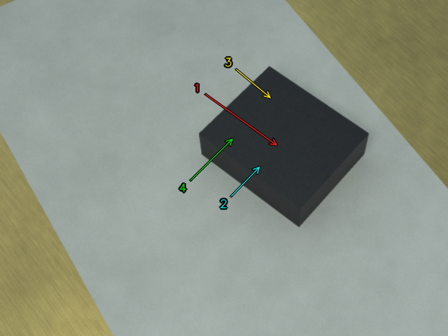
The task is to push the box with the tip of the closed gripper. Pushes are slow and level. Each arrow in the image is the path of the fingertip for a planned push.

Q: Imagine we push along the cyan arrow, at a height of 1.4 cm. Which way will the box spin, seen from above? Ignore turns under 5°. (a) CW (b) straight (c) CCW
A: b
